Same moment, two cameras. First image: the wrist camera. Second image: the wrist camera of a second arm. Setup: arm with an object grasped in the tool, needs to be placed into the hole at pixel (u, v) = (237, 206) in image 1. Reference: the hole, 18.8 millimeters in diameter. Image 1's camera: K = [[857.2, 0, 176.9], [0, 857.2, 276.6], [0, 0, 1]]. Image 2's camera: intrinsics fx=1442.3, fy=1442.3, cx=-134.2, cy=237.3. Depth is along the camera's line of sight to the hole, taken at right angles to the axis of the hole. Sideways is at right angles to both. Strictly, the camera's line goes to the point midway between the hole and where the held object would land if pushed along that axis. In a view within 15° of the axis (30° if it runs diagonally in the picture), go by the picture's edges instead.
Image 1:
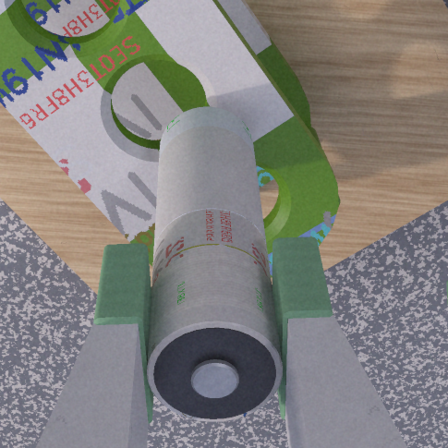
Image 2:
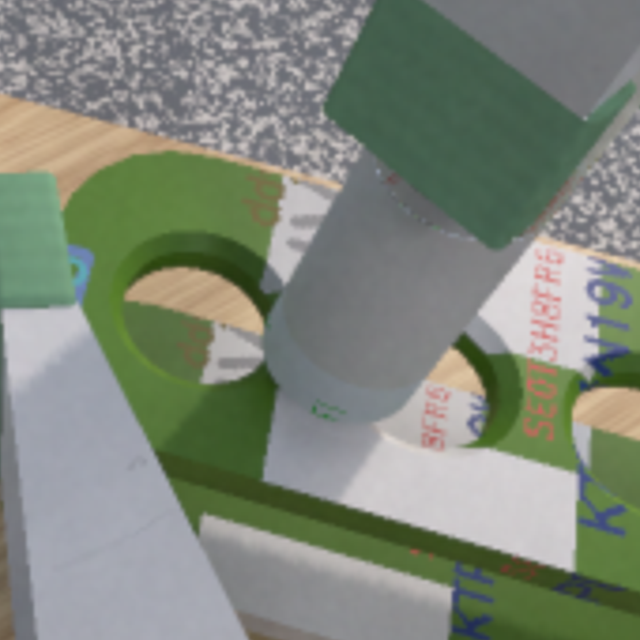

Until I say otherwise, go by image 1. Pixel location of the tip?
(206, 148)

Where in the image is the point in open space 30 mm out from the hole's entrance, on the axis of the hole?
(251, 293)

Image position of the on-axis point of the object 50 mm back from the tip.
(212, 306)

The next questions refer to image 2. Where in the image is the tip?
(338, 356)

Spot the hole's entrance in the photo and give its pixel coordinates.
(202, 307)

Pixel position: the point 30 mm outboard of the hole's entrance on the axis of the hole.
(269, 162)

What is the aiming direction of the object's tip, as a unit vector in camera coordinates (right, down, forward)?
[-0.06, 0.57, 0.82]

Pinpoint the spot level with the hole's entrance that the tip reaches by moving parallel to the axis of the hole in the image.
(330, 367)

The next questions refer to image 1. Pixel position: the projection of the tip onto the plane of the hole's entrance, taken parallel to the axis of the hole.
(205, 142)

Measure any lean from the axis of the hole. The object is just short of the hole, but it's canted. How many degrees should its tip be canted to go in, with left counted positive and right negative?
+2°

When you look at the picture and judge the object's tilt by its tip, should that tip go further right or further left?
The tip should go further left.

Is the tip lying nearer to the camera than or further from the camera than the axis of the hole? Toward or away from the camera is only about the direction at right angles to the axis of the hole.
nearer

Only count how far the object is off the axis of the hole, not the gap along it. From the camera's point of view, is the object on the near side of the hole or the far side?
The near side.

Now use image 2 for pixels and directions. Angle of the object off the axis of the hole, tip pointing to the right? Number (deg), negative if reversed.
-1

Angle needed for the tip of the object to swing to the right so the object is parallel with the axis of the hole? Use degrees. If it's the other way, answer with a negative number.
+1
